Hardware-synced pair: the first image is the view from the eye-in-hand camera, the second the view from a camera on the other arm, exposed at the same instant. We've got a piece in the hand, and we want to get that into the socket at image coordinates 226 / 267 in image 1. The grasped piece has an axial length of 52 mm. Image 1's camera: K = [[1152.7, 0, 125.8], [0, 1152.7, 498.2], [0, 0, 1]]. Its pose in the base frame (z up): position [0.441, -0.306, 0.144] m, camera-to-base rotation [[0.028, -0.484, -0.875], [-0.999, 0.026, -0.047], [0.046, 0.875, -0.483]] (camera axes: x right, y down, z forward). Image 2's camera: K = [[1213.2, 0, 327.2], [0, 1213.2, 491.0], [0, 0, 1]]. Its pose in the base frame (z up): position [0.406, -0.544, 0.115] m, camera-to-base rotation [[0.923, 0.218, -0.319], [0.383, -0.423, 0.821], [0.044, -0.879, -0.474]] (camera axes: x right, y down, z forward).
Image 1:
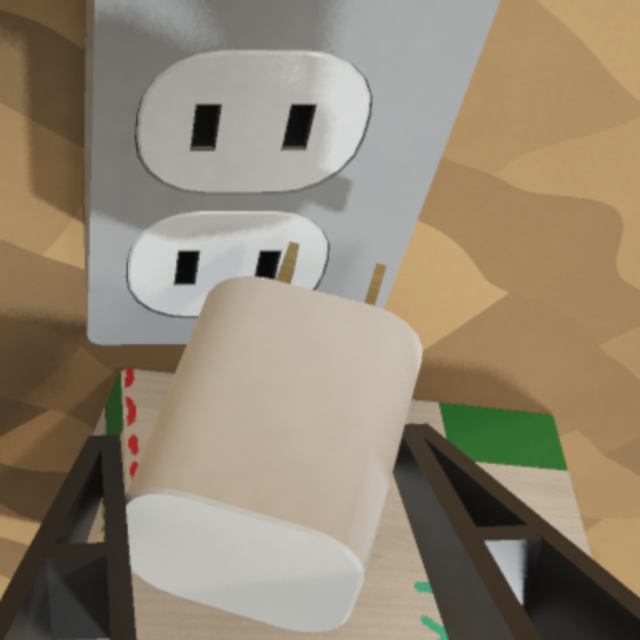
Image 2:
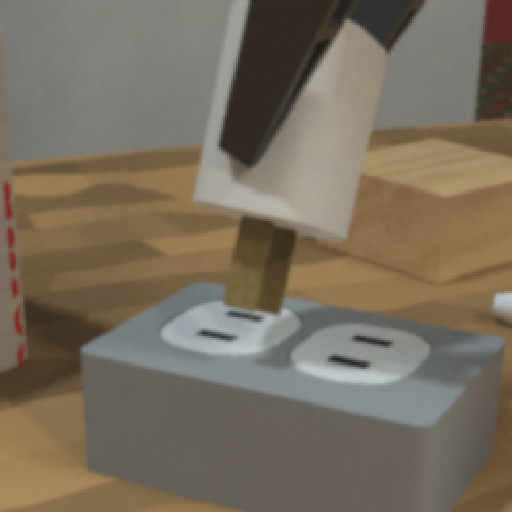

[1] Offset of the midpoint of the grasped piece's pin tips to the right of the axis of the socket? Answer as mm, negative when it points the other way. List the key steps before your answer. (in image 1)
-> Leading end at x=334, y=266, socket at x=226, y=267
Gap along the axis ≈ 9.5 mm
Pushed straight in, it lands at x=326, y=217
Its miss has a component of 105.5 px to the right
Scale that way ≈ 6.61 px/mm
Offset = 105.5 / 6.61 = 16.0 mm
So: 16.0
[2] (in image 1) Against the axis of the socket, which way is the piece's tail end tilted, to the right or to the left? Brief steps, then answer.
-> Leading end at x=334, y=266
50 mm back along its center line: x=241, y=550
If it were straight, that would be at x=388, y=579
The difference has a component of 141.6 px to the left
At about 8.16 px/mm, that's 141.6 / 8.16 = 17.4 mm
Its tail end leans asin(17.4 / 50) = 20° that way, so its leading end points to the right
So: left
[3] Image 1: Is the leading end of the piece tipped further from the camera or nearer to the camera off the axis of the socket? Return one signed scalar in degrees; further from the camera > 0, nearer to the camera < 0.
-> 8
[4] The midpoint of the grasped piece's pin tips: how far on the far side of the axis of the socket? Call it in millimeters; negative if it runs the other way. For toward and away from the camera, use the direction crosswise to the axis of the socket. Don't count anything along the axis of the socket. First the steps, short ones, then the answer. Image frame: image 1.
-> Image 1: leading end at x=334, y=266, socket at x=226, y=267
Image 2: leading end at x=251, y=311, socket at x=231, y=325
Let g be the gap along the axis, d the offset away from image 1's camera, and s the offset to the right in image 1
s ≈ 16.0 mm
In image 1 it looks 1.9 mm out along the axis: 0.77 g + 0.64 d - 0.04 s = 1.9
In image 2 it looks 3.8 mm across the axis (right is positive): -0.97 d - 0.23 s = 3.8
Solving: g = 9.7 mm, d = -7.7 mm
So: -7.7
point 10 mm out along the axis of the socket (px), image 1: x=232, y=318
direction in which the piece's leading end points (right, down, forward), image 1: [0.32, -0.80, 0.50]
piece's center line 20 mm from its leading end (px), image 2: x=274, y=206
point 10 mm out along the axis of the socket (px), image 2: x=231, y=278
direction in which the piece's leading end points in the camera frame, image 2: [-0.22, 0.96, 0.15]
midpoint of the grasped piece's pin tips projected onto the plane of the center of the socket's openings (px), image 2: x=251, y=357
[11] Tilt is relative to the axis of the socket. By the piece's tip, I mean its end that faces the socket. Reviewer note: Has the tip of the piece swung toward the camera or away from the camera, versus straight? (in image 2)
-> The tip has swung 19° toward the camera.
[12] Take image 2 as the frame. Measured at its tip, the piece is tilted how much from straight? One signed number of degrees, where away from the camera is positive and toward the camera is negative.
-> -19°
